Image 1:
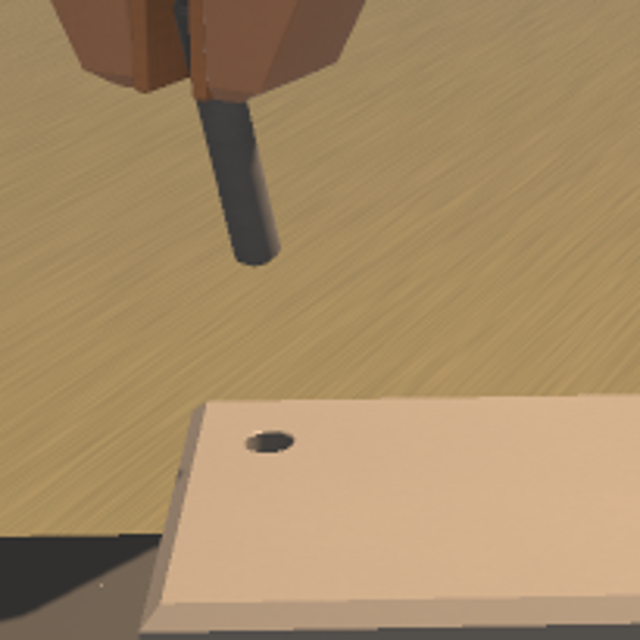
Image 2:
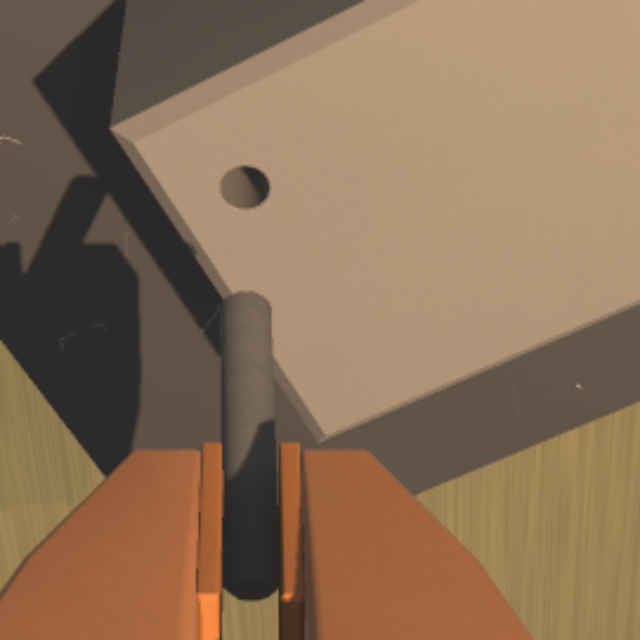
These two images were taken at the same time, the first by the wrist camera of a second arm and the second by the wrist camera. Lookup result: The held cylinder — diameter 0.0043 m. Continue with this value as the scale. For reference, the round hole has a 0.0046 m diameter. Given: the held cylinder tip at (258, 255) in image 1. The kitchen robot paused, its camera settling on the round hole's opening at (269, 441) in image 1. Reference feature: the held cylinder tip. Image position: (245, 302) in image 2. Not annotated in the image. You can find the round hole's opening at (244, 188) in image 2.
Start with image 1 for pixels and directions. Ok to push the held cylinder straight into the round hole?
Not yet. Swing the held cylinder's rear end 9° right and 16° away from the camera, pivoting on its leading end. Then push it straight in.
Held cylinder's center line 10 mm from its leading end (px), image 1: (237, 165)
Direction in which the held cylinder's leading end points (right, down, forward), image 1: [0.13, 0.83, 0.54]
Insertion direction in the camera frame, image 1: [0.00, 0.96, 0.28]
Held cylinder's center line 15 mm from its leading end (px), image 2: (248, 451)
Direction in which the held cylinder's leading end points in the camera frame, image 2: [-0.03, -0.78, 0.62]
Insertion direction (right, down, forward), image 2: [-0.02, -0.55, 0.83]
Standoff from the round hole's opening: 19 mm
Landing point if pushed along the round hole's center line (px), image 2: (244, 193)
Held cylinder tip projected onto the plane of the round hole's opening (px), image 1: (265, 443)
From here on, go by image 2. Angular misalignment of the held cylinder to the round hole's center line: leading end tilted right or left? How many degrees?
1° left
